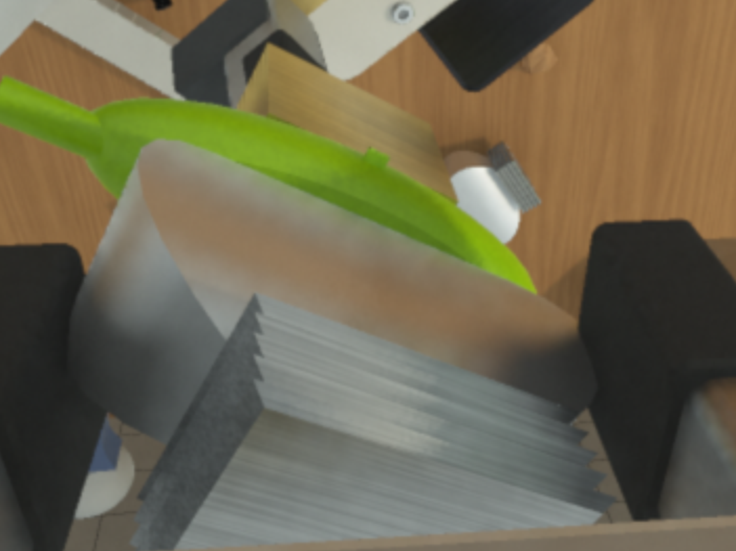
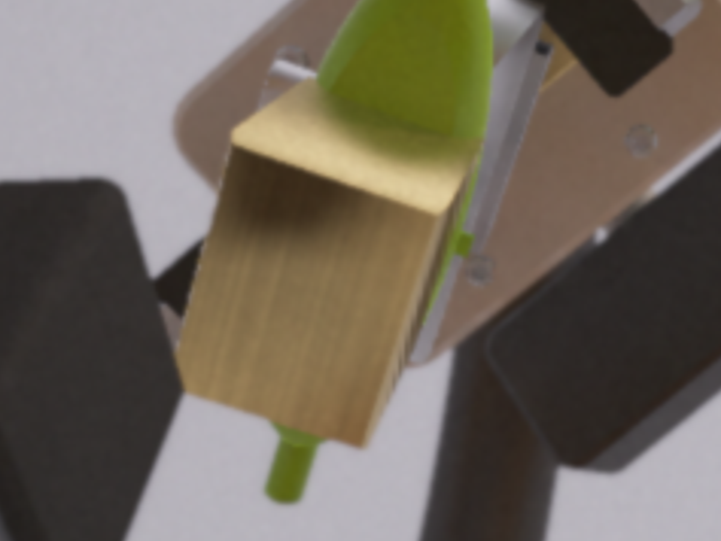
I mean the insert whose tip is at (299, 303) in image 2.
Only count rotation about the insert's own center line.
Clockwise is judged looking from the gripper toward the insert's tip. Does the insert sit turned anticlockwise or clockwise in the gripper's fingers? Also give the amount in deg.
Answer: Clockwise, 30 deg
